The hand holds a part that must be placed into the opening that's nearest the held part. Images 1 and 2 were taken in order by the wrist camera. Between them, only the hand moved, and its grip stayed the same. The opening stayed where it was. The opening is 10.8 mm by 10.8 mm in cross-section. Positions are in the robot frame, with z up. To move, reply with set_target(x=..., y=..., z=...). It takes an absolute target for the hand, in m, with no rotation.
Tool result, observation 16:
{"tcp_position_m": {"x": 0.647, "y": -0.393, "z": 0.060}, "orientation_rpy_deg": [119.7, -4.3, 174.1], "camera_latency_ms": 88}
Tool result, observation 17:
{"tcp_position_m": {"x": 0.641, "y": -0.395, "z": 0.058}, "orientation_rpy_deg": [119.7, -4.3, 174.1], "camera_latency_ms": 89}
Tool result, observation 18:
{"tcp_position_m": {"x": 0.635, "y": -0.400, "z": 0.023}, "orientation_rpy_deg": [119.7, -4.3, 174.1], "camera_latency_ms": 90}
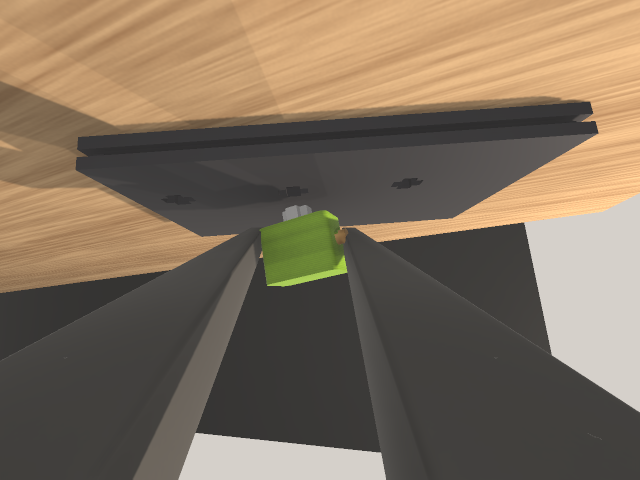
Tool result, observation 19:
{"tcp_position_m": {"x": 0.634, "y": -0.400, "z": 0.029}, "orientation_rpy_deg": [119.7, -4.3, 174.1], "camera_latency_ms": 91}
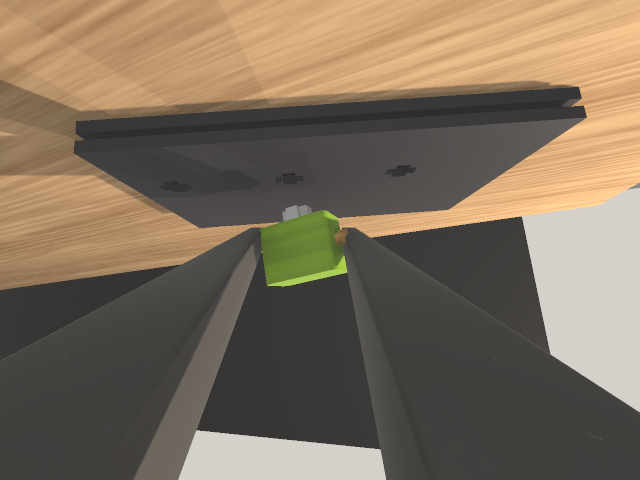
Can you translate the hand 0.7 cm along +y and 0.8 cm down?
set_target(x=0.634, y=-0.393, z=0.021)
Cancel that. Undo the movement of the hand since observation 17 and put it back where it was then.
set_target(x=0.641, y=-0.395, z=0.058)
